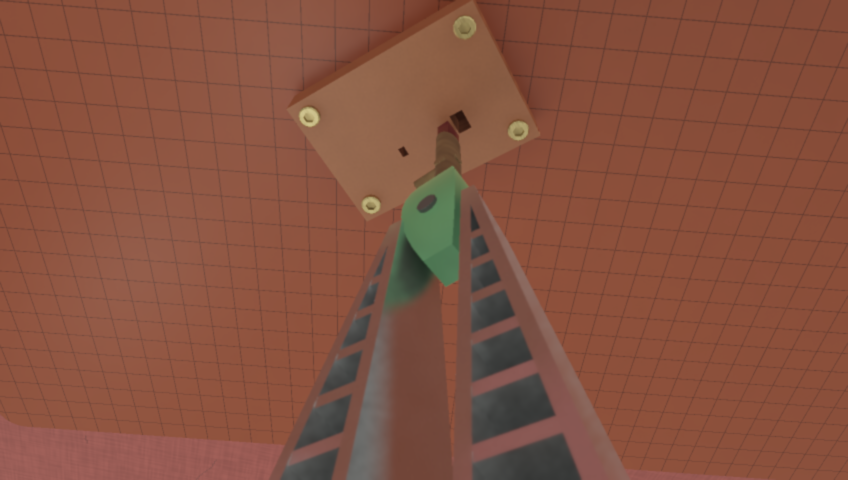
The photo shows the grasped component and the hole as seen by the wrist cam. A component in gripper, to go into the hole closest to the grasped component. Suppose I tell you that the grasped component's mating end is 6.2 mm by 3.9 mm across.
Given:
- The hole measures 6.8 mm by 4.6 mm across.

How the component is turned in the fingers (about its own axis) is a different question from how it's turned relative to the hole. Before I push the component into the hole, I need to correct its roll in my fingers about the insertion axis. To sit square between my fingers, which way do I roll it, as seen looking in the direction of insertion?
Clockwise
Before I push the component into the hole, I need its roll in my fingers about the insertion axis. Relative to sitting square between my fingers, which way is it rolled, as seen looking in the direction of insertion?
Counterclockwise
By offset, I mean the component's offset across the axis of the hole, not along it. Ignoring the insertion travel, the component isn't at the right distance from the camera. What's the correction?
Bring it closer to the camera.
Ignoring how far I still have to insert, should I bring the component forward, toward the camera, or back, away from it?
I should bring it forward.
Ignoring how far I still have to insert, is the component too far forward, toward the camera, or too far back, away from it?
It's too far back.
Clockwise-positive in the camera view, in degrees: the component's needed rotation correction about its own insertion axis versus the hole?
6°
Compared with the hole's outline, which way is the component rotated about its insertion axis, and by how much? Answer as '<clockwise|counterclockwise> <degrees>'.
counterclockwise 6
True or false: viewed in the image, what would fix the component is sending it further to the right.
True
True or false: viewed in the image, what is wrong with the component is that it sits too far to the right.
False
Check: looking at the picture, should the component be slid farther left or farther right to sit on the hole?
Farther right
